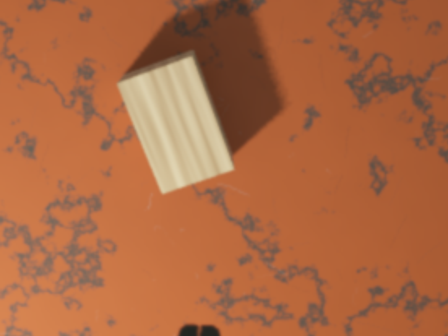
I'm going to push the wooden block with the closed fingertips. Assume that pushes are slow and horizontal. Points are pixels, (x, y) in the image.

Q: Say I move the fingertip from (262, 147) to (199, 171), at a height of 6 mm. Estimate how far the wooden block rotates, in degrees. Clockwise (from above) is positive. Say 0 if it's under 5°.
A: 29

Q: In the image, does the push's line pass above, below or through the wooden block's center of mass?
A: Below it

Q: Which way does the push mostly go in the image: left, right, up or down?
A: left
